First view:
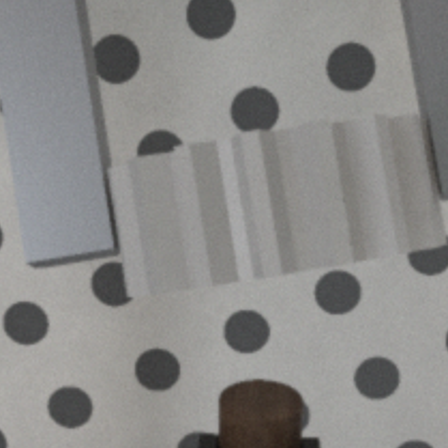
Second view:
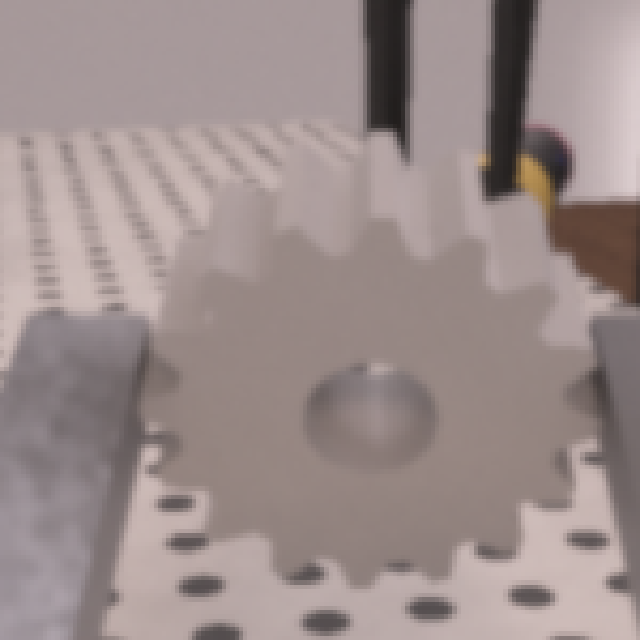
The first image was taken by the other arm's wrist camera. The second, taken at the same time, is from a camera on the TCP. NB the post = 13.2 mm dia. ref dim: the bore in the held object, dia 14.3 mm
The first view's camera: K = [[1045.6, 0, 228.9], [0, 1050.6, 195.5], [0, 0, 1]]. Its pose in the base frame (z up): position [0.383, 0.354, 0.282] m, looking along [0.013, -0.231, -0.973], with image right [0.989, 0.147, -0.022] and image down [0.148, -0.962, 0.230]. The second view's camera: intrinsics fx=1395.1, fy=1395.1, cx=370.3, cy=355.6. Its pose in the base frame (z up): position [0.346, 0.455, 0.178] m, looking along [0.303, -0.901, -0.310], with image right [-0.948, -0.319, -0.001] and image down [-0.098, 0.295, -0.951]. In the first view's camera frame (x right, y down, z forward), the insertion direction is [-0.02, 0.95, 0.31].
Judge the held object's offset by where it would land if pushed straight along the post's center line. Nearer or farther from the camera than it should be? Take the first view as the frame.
farther
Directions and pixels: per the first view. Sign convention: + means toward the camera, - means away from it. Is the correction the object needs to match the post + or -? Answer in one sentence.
The correction is +.
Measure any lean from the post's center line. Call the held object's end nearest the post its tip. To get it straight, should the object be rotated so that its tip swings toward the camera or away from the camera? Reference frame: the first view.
Away from the camera
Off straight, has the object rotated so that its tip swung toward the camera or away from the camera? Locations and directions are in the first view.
Toward the camera
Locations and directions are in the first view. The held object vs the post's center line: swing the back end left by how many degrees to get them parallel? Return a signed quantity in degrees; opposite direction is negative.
-12
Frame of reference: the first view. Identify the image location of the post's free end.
[261, 399]
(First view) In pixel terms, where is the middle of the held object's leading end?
[285, 270]
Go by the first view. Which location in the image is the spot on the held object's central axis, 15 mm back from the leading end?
[269, 172]
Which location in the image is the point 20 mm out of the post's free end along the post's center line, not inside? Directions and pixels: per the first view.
[264, 280]
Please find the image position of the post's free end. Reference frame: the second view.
[426, 282]
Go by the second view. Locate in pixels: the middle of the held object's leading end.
[370, 323]
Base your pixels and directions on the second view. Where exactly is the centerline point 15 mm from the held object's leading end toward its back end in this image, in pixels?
[370, 399]
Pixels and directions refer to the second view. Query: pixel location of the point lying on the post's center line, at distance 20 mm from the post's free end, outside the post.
[399, 312]
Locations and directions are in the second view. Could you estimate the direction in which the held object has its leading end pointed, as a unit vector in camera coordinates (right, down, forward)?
[0.00, -0.56, 0.83]
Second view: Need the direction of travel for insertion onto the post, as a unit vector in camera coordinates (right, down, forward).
[0.20, -0.22, 0.95]
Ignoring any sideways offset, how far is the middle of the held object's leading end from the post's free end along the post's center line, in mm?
21 mm
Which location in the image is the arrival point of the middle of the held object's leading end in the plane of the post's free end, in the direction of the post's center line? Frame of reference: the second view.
[402, 290]
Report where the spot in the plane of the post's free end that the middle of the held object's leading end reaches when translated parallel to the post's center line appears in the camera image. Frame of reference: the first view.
[281, 396]
